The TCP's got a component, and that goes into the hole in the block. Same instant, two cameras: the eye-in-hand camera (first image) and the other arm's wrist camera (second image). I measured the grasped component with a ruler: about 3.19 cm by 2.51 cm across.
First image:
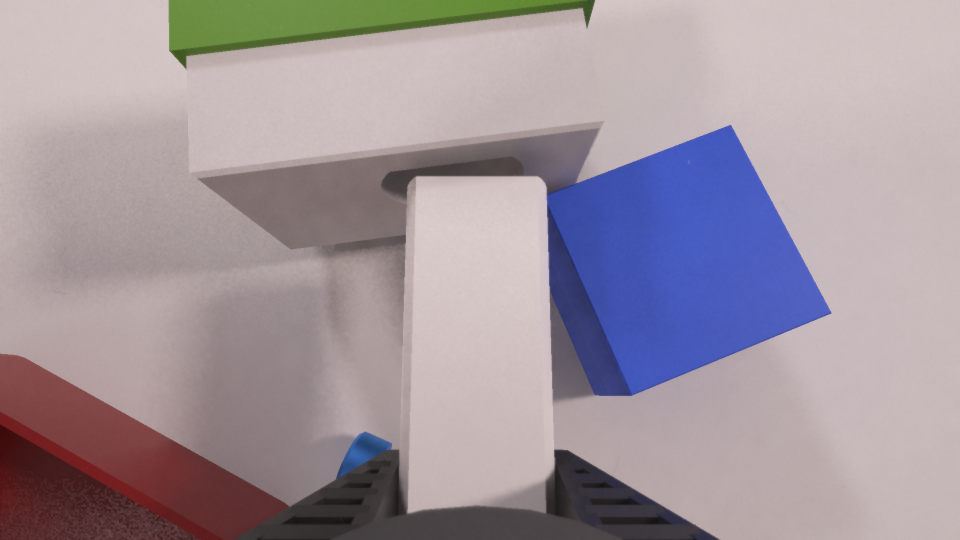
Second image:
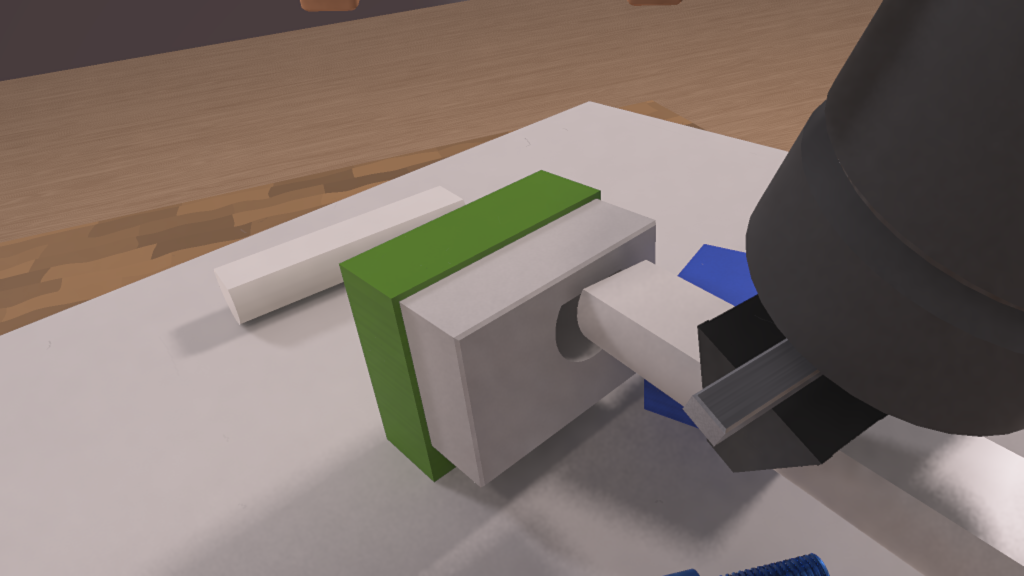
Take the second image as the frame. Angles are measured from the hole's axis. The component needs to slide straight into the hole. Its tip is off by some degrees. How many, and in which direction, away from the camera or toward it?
6 degrees, away from the camera.

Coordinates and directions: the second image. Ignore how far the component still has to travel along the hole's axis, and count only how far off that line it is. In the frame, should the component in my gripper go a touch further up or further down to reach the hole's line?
down

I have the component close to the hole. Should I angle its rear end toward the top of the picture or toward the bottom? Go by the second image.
Top

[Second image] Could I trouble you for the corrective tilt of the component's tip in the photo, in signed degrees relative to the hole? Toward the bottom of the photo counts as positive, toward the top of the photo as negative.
+5°
